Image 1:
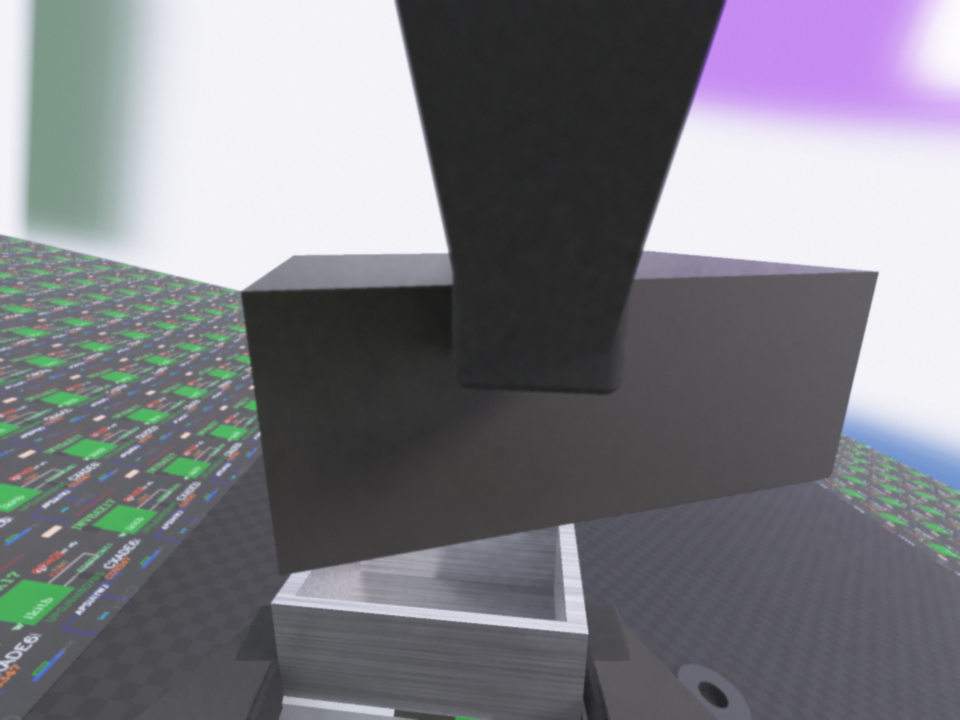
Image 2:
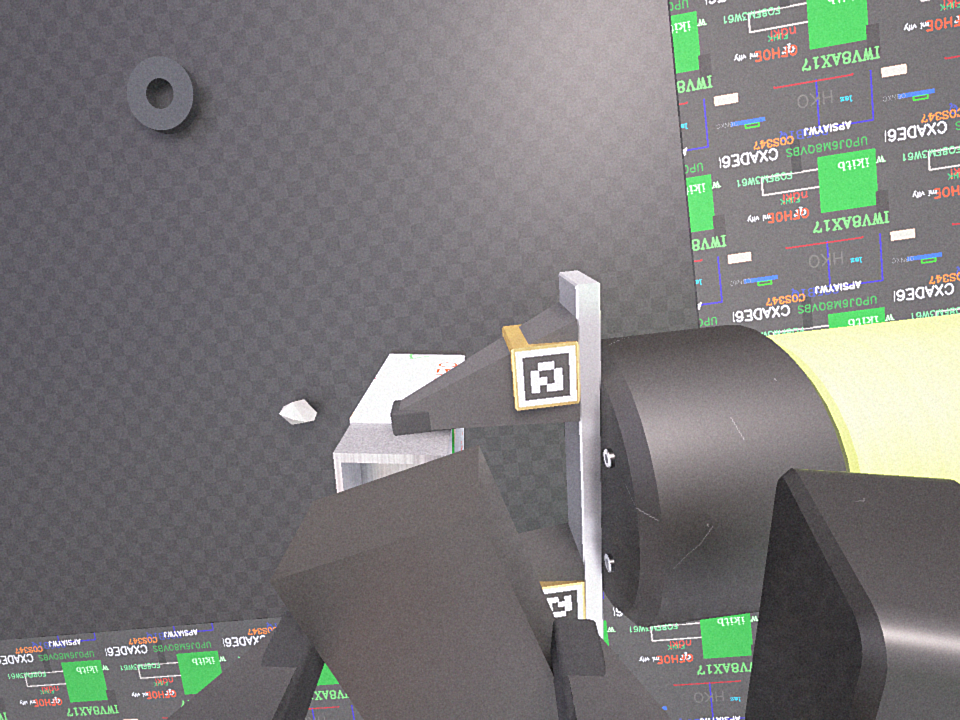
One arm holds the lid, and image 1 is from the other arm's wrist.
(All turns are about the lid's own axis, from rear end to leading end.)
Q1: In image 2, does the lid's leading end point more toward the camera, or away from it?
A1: Away
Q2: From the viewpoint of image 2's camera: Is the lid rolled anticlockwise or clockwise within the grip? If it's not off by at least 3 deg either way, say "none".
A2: Anticlockwise
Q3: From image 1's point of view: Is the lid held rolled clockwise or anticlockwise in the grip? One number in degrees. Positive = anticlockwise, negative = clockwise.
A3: +22
